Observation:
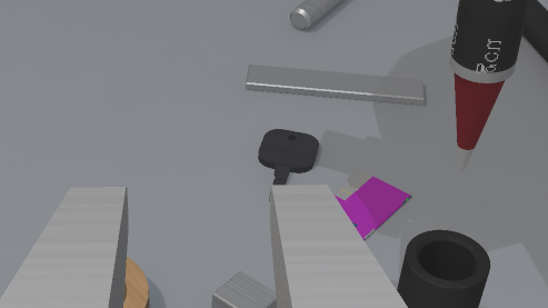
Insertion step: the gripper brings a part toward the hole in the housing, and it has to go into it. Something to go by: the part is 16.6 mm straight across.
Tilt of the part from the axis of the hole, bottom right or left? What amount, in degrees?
3° right

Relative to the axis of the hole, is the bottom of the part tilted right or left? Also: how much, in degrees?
3° right

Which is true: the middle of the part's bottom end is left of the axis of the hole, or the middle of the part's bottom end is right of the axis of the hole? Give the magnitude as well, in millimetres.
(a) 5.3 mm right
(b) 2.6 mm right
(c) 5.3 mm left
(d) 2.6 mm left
d

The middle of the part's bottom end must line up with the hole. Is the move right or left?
Right

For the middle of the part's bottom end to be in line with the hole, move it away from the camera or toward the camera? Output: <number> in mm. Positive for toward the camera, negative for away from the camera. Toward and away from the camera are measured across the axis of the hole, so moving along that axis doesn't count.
-3.8

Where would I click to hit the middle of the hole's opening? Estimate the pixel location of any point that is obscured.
(448, 257)

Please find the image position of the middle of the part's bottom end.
(461, 168)

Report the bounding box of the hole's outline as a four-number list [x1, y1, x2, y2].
[419, 237, 477, 278]

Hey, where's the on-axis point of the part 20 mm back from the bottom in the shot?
(472, 110)

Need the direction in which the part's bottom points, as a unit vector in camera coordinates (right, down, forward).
[0.02, 0.74, 0.67]

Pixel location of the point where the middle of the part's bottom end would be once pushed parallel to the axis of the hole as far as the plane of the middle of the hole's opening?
(437, 263)
